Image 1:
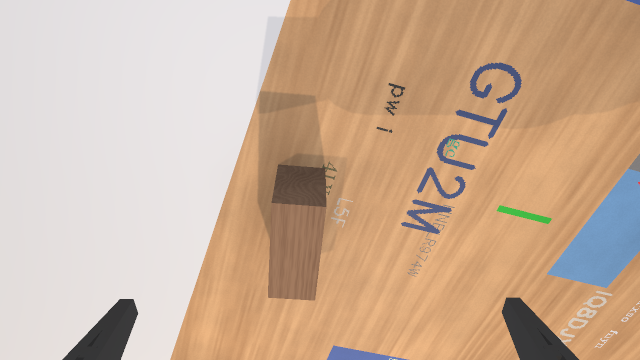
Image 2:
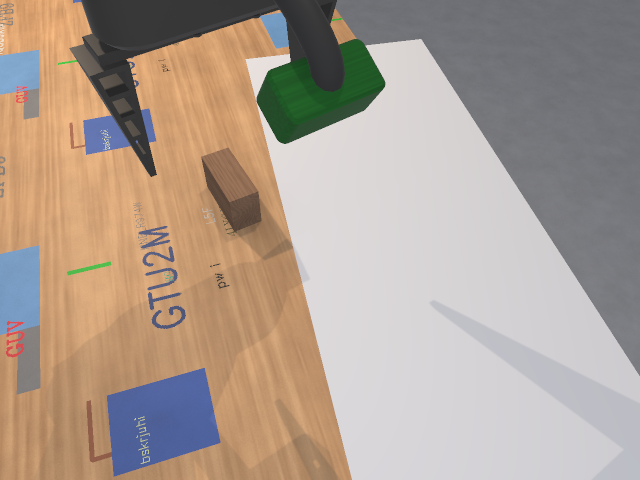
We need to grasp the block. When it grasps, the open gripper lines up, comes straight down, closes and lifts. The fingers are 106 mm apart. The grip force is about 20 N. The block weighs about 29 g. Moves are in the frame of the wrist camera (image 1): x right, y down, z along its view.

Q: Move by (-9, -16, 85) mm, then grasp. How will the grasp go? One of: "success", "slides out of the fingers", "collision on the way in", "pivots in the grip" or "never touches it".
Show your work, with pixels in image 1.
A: Open fingertips: (194, 221) and (410, 220)
Their height above the table: 20 mm
Way in: clear.
The fingers overlap it by 14 mm from their tips.
Width at the pads: 24 mm
Once gripped, the pads press on it about 5° from head-on.
Weight: about 29 g
Center of mass: (296, 232), 10 mm horizontally from the middle of where it's gripped
The pads can hold that.
Answer: success
